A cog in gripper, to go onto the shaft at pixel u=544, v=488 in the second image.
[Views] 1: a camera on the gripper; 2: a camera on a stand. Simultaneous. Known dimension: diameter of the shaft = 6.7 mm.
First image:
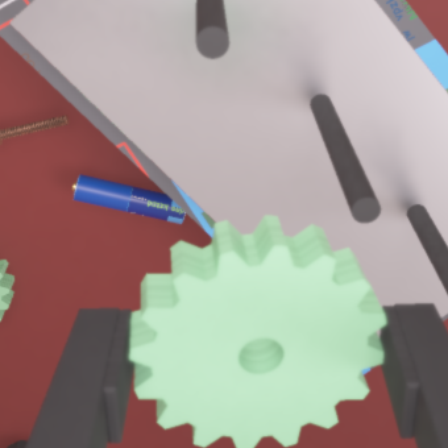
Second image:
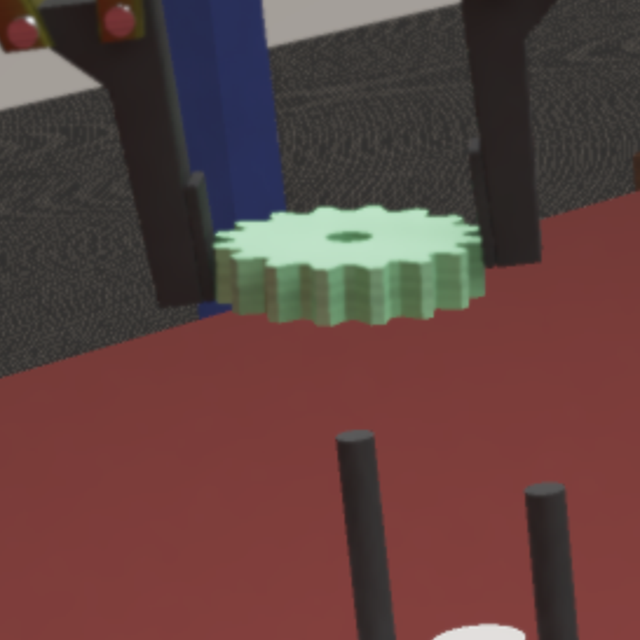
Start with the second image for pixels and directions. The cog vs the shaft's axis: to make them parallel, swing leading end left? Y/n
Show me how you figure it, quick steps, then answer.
Leading end at (351, 292)
10 mm back along its center line: (348, 231)
If it were straight, that would be at (344, 231)
The difference has a component of 4.3 px right
At about 6.31 px/mm, that's 4.3 / 6.31 = 0.7 mm
Its tail end leans asin(0.7 / 10) = 4° that way, so its leading end points left
So: No

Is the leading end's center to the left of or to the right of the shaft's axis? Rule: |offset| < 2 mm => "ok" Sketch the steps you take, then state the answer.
Leading end at (351, 292), shaft at (544, 488)
Gap along the axis ≈ 35.5 mm
Pushed straight on, it lands at (373, 502)
Its miss has a component of 171.4 px left
Scale that way ≈ 6.13 px/mm
Offset = 171.4 / 6.13 = 28.0 mm
So: Left
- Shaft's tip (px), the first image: (366, 210)
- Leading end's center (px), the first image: (253, 320)
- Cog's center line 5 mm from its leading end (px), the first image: (257, 339)
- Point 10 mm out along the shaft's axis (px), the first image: (376, 234)
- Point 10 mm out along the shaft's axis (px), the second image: (539, 430)
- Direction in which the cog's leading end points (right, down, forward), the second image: [0.01, 0.94, 0.35]
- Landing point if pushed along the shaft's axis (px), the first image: (241, 216)
